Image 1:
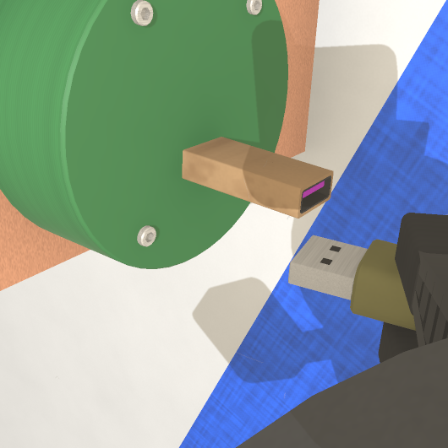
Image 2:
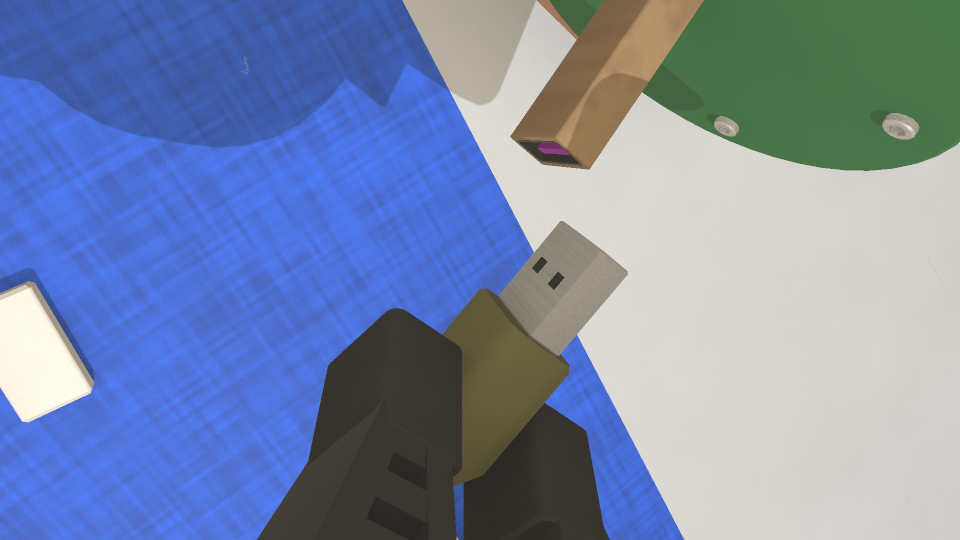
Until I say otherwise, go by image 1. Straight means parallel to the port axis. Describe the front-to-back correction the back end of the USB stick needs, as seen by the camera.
Leaning toward the camera
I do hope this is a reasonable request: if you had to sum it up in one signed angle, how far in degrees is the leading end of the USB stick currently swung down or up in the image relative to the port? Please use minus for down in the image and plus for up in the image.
-5.0°
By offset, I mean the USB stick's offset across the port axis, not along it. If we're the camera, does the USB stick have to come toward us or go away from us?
away from us
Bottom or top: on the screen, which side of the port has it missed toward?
bottom
